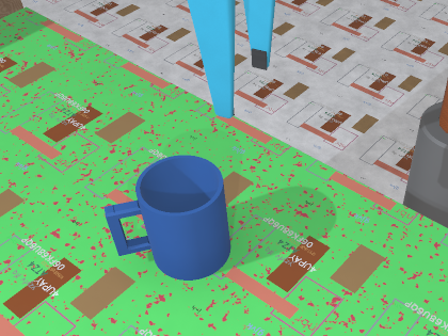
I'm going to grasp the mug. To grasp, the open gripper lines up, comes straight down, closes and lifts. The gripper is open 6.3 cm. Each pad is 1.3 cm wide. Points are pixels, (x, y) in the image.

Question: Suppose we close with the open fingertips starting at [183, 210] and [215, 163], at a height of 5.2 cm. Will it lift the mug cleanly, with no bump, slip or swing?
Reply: Yes.
